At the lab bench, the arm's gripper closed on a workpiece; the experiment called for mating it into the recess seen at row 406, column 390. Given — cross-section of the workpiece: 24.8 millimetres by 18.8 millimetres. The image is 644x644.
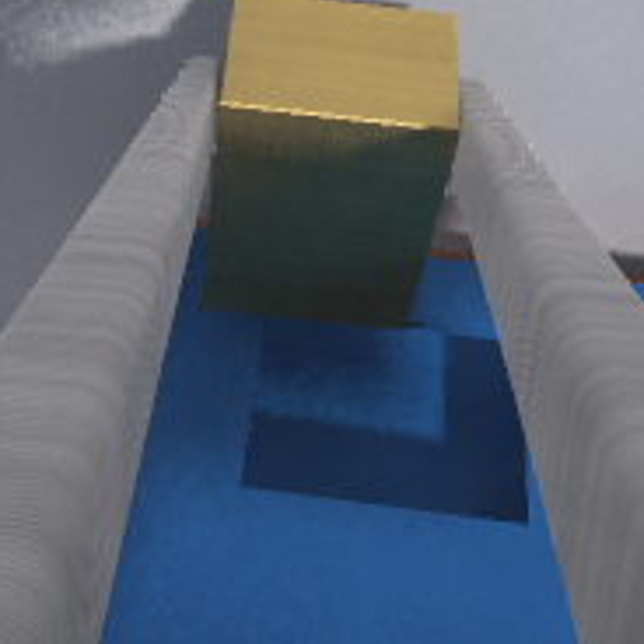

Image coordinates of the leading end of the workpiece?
(306, 260)
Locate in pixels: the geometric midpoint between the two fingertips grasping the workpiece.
(333, 100)
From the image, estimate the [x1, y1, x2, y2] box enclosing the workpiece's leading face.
[198, 193, 405, 331]
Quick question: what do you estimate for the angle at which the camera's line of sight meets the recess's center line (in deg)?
34.7°
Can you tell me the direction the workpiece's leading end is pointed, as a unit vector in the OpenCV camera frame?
[-0.12, 0.71, 0.69]
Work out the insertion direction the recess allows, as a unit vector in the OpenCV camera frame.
[-0.08, 0.72, 0.69]
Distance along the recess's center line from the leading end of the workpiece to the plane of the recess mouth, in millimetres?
2.7 mm
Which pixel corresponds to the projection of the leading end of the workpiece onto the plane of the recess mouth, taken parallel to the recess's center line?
(304, 273)
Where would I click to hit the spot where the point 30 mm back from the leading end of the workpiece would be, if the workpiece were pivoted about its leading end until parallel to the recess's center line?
(325, 81)
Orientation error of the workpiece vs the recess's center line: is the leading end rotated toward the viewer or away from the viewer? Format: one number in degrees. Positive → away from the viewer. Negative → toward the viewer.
0.0
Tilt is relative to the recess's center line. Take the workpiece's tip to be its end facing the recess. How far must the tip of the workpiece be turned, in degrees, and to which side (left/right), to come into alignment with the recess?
2.7 degrees, right
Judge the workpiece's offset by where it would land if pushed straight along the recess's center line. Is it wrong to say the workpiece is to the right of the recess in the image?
Yes
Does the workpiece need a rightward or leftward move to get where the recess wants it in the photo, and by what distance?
Rightward, 12.6 mm
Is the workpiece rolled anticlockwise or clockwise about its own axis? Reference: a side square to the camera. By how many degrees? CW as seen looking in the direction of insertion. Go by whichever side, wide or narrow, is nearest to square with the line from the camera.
anticlockwise, 5.5°
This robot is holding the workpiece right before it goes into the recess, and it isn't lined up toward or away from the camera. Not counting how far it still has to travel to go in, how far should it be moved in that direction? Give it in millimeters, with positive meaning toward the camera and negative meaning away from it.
+17.6 mm
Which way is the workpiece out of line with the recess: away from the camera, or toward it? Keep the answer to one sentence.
It is out of line away from the camera.
